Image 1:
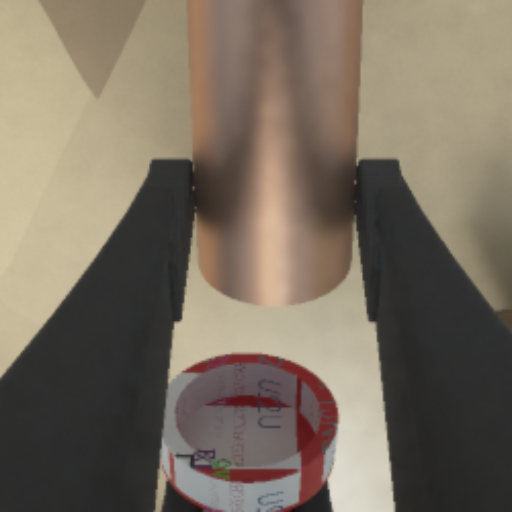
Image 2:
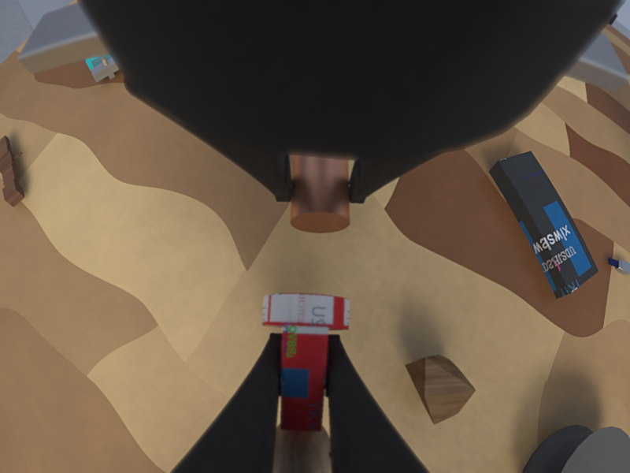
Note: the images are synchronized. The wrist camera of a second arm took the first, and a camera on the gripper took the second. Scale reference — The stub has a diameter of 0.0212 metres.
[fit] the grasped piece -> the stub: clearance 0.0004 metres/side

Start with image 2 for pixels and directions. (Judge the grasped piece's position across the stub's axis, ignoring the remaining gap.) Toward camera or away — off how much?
4.3 mm toward the camera.
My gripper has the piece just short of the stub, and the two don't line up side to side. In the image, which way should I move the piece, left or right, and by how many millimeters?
Right, 4.0 mm
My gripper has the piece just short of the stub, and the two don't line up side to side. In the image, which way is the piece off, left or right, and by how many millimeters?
Left, 4.0 mm
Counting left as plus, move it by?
-4.0 mm
